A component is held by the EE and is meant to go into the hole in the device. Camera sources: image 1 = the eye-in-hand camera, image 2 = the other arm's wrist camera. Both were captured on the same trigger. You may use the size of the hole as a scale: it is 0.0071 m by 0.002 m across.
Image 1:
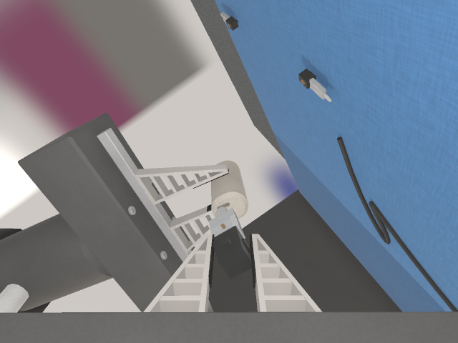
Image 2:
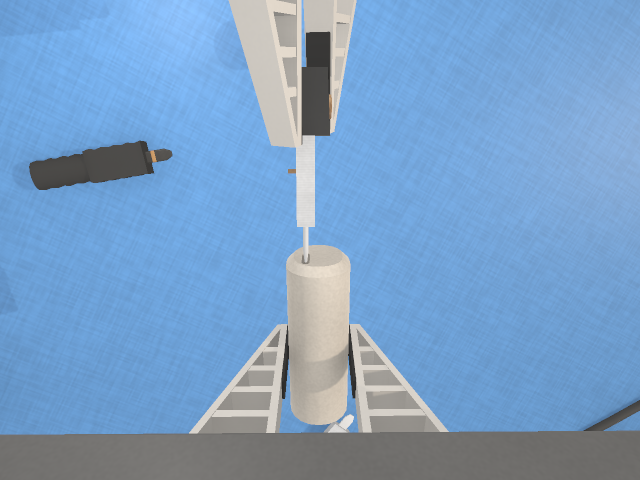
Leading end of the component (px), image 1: [219, 208]
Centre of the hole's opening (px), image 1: [223, 206]
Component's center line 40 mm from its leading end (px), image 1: [234, 255]
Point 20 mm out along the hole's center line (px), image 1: [225, 228]
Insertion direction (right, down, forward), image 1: [-0.06, -0.38, 0.92]
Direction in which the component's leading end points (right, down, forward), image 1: [-0.16, -0.34, 0.93]
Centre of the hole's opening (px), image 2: [305, 258]
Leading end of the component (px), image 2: [305, 260]
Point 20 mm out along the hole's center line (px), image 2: [304, 181]
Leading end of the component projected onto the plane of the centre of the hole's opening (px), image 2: [305, 261]
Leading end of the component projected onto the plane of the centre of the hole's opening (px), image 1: [219, 208]
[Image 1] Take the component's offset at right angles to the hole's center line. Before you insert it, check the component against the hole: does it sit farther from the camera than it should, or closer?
Farther
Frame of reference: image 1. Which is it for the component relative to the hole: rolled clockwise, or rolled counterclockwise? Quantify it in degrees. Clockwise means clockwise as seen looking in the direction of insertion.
Counterclockwise, 2°
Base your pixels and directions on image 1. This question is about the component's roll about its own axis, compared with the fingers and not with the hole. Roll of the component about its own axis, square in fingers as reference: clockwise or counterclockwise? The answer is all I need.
Counterclockwise
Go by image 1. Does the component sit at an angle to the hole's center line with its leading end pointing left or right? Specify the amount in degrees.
Left, 6°
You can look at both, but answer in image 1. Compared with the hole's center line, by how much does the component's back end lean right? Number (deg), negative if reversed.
+6
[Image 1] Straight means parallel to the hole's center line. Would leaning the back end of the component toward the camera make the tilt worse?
Yes
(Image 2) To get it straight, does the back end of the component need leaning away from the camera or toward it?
Toward the camera
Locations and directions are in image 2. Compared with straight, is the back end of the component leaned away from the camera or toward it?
Away from the camera
